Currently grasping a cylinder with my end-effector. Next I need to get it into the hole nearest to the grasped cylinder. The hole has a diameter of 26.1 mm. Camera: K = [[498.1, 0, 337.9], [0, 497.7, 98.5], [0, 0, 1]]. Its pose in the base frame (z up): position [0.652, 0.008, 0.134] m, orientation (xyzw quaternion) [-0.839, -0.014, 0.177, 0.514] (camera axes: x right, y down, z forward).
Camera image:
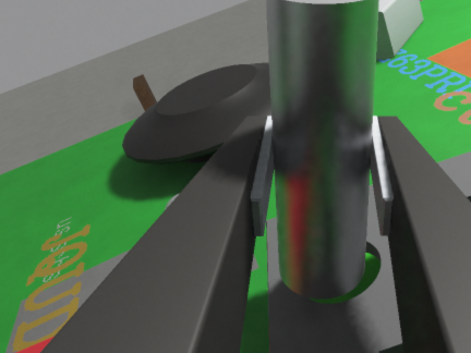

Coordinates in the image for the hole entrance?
(339, 268)
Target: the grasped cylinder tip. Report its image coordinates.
(322, 264)
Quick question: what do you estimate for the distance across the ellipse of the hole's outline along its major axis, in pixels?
86
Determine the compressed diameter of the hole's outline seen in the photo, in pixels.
59
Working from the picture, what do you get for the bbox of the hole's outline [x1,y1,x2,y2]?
[299, 238, 380, 303]
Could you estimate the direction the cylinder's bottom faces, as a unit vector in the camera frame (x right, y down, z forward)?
[-0.02, 0.90, 0.44]
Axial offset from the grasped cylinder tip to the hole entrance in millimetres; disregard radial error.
6 mm
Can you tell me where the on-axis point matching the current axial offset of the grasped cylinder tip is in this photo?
(334, 254)
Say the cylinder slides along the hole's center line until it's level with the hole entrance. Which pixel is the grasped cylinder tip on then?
(327, 278)
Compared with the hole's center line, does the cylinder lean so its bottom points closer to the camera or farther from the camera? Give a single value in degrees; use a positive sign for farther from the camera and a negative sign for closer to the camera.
6
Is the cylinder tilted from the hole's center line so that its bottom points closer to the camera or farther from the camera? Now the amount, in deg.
6° farther
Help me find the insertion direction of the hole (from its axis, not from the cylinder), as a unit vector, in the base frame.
[0.00, 0.00, -1.00]
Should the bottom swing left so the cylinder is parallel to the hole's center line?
No
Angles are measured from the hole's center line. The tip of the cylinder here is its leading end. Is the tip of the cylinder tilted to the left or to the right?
The tip is tilted to the left.
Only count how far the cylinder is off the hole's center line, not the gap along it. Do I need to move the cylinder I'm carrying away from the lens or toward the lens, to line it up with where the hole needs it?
I need to move it away from the lens.
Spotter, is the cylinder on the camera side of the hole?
Yes
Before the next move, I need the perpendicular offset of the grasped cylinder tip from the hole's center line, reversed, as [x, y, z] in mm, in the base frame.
[3.1, 3.8, 0.0]
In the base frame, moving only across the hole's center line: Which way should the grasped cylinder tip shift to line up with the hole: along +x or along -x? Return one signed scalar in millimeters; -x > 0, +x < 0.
-3
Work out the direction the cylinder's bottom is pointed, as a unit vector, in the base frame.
[-0.29, -0.05, -0.95]
